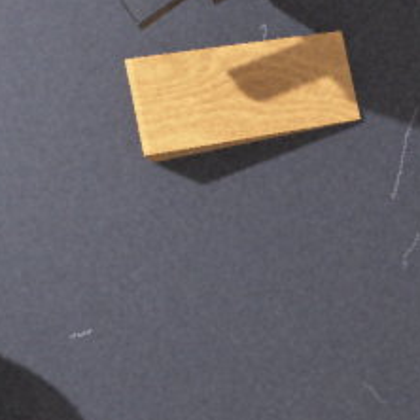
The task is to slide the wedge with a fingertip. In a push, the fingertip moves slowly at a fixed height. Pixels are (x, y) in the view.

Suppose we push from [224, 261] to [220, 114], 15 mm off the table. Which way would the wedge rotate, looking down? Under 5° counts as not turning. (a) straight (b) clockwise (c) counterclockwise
a
